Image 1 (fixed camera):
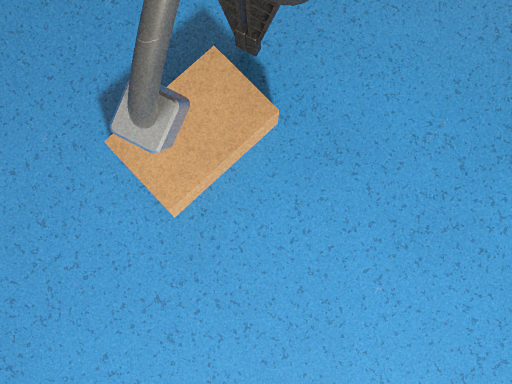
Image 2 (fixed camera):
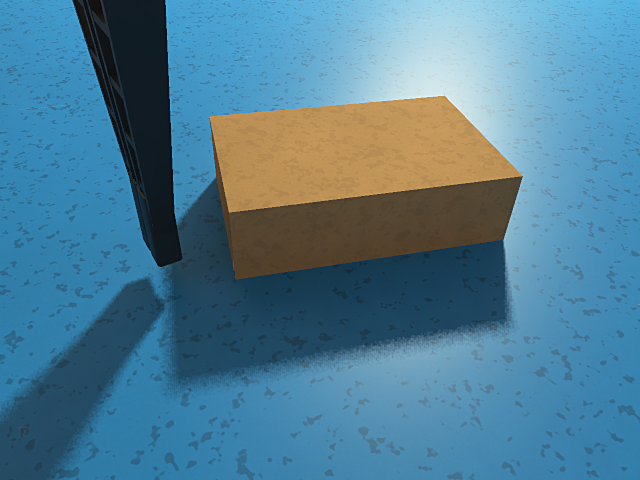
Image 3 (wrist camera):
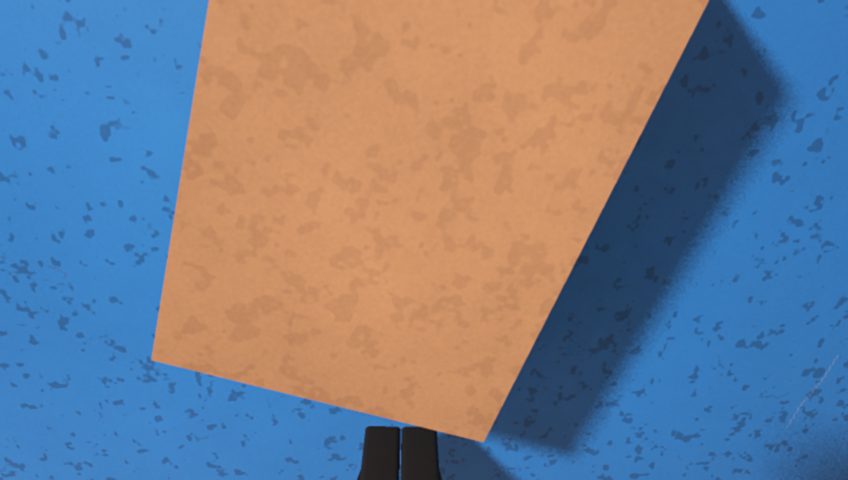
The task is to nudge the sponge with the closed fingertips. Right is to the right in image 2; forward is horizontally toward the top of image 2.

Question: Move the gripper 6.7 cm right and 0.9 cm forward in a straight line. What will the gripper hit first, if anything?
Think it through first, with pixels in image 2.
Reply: Path of the gripper's tip: [162, 249] to [372, 234]
Height above the table: 0.8 cm to 0.8 cm
After 1.6 cm, a finger hits the sponge at [231, 219].
Answer: The sponge
